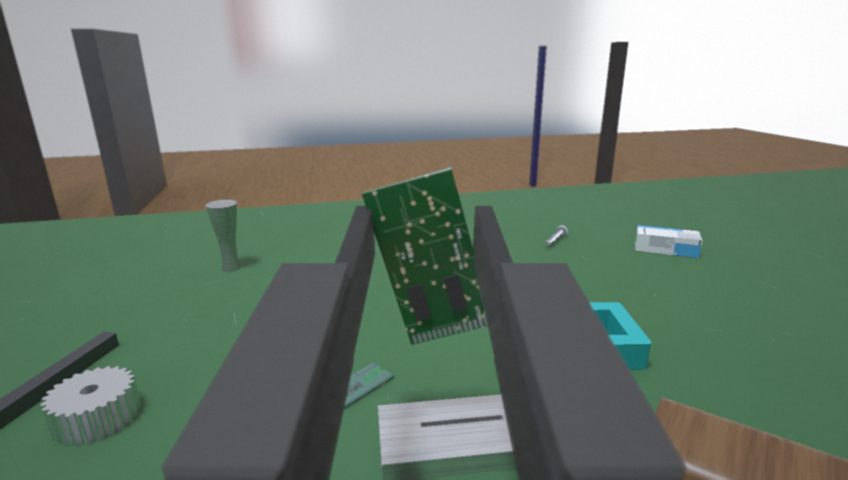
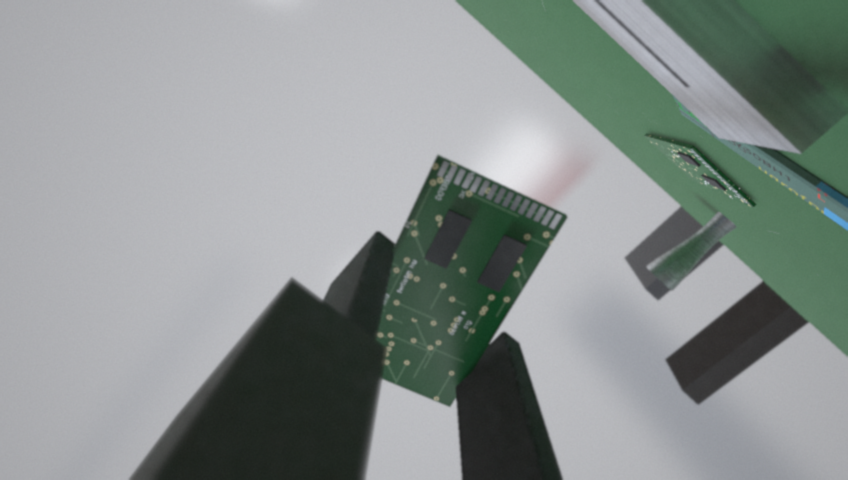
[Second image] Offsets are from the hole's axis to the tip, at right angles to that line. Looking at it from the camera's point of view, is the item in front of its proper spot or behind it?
behind
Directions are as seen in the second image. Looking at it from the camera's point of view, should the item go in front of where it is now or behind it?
front
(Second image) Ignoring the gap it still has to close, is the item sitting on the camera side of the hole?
No
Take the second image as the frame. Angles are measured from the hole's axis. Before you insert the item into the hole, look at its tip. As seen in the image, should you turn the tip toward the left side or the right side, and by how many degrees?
The right side, 14 degrees
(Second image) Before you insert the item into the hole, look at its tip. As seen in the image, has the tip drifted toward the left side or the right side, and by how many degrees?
The left side, 14 degrees
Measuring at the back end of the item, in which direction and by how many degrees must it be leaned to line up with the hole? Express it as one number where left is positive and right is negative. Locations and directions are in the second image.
+14°
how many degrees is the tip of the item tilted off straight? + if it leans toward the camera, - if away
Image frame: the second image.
+6°
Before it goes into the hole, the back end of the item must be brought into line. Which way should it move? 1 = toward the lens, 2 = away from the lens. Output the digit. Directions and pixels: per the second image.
1
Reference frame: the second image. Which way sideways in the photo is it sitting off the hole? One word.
right
